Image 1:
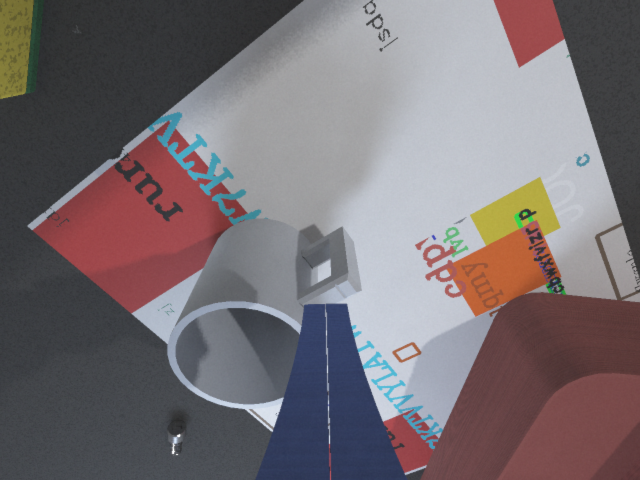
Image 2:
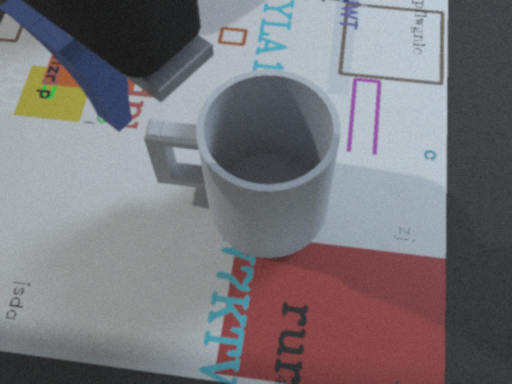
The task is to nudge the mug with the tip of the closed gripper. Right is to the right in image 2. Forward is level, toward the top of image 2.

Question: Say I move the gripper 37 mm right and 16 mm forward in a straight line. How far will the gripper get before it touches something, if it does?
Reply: All the way
